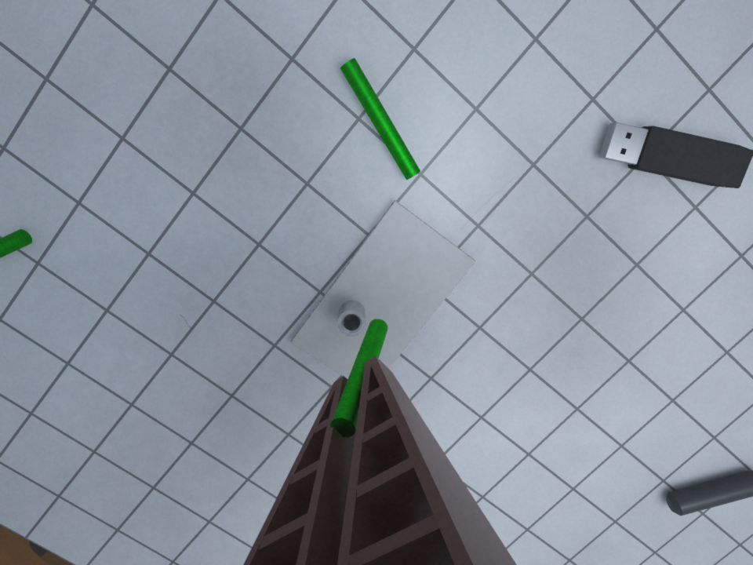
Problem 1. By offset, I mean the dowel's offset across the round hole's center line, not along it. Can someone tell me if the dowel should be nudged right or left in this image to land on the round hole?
It should be nudged left.

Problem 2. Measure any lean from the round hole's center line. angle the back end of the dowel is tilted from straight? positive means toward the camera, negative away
-10.9°

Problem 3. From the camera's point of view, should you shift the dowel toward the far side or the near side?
The far side

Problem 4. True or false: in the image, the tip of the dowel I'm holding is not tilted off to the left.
True

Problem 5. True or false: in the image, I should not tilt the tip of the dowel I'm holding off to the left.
False

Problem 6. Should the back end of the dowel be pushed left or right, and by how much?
Right, 13.0°
